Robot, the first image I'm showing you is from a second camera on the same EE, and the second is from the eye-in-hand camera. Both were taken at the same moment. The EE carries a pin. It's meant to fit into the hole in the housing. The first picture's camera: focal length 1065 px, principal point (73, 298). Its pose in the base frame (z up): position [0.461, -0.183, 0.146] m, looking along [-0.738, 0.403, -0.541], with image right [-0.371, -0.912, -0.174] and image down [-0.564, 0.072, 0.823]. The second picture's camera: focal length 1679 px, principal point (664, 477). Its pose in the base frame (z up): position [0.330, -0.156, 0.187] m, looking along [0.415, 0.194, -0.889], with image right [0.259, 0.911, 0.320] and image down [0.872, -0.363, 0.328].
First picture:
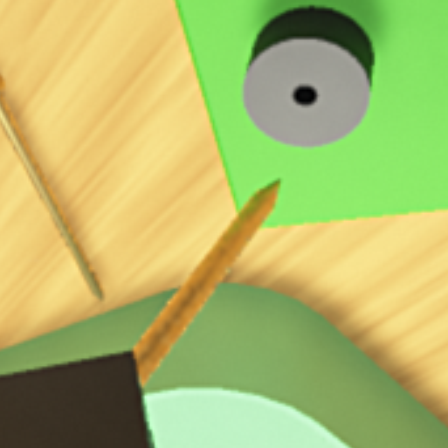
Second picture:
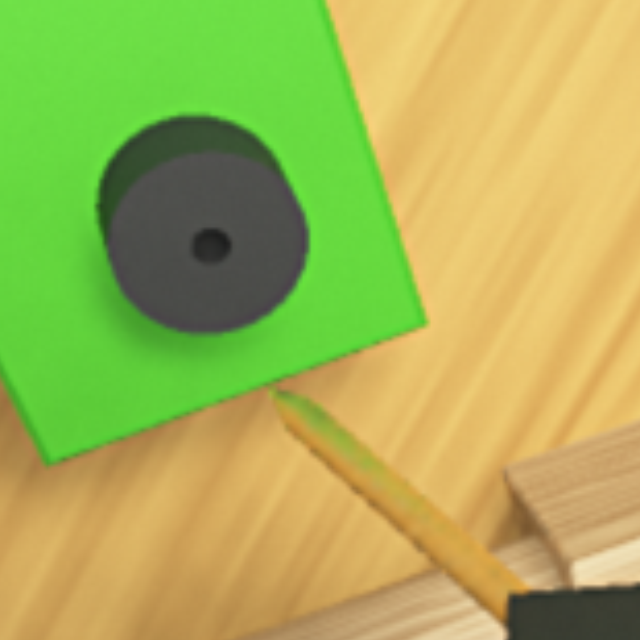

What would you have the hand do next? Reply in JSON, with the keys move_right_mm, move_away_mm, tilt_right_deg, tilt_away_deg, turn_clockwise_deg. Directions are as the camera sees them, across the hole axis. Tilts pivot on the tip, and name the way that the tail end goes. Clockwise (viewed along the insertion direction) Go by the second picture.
{"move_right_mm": -0.3, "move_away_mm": -2.2, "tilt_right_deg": -16, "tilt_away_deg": -5, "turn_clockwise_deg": 0}
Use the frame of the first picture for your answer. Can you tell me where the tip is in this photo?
(279, 180)
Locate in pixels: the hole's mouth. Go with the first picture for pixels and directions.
(305, 95)
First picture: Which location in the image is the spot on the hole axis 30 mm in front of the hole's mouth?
(277, 240)
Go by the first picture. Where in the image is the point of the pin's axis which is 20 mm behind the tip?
(201, 283)
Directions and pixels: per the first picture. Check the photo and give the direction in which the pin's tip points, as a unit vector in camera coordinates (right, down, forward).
[0.52, -0.61, 0.60]
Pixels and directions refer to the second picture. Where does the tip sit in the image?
(271, 389)
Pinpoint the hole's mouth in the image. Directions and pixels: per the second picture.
(211, 246)
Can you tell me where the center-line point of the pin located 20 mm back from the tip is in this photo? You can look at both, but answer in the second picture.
(413, 515)
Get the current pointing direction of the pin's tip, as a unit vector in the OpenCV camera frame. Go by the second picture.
[-0.62, -0.45, 0.64]
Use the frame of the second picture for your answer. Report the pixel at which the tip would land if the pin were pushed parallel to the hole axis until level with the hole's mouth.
(223, 267)
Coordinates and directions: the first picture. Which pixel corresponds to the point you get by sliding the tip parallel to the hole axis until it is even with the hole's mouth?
(299, 81)
